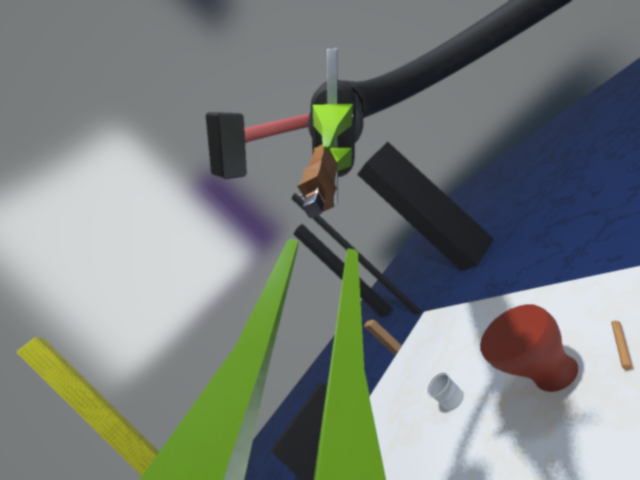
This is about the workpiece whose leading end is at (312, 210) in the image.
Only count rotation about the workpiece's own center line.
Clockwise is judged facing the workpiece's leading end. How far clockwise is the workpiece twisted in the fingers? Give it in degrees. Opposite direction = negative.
-27
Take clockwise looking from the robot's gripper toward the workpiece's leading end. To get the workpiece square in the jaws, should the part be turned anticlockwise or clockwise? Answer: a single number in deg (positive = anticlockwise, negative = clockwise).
27
